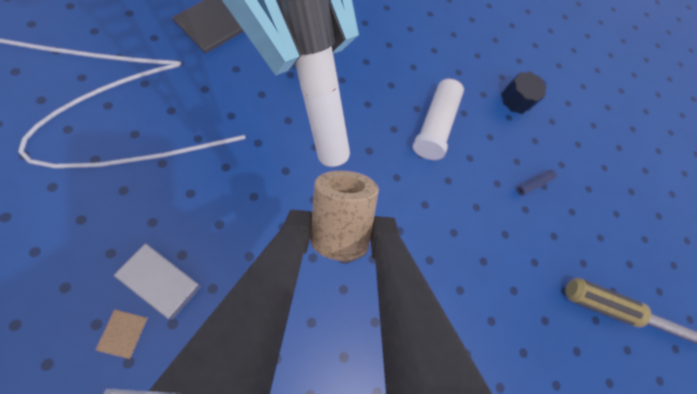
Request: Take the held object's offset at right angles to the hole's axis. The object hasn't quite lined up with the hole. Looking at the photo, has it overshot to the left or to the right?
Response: It has overshot to the left.
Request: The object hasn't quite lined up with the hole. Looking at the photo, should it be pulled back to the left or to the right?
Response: It should be pulled back to the right.
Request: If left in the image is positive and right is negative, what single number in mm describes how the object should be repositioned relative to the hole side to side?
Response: -4.6 mm
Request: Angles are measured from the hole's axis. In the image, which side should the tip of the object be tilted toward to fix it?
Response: Left
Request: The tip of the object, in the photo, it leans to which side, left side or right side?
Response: right
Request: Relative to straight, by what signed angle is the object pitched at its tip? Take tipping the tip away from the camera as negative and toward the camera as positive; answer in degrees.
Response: -13°
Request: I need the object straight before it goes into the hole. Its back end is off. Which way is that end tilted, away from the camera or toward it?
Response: Toward the camera.
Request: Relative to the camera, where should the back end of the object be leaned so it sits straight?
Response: Away from the camera
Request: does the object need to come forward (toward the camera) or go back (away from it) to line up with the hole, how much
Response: back, 6.9 mm
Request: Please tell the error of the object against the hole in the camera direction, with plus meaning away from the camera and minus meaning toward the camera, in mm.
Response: -6.9 mm
